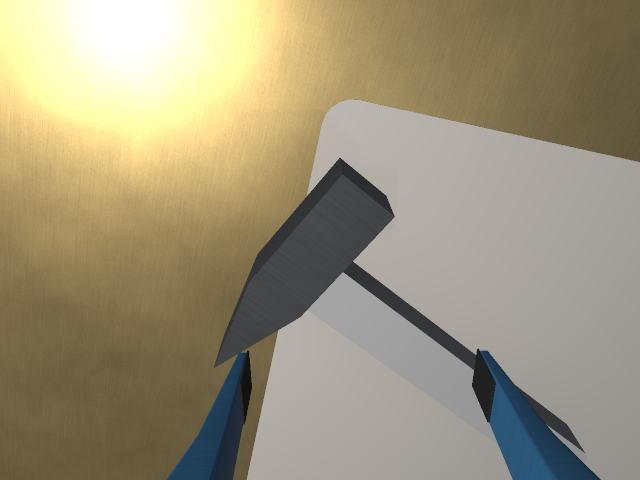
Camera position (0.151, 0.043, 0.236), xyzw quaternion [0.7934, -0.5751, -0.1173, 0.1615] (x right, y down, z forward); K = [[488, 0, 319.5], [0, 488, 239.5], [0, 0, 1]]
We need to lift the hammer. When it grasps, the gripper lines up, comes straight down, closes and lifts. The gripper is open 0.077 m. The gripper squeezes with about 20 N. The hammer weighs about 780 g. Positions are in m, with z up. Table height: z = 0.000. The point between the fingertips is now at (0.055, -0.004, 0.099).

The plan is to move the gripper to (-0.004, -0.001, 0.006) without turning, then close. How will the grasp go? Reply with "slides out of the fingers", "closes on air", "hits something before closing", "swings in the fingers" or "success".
hits something before closing

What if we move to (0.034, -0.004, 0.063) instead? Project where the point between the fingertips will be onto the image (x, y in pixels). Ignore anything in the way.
(339, 352)

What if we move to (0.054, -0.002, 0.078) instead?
(353, 334)

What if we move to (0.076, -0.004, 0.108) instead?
(388, 332)
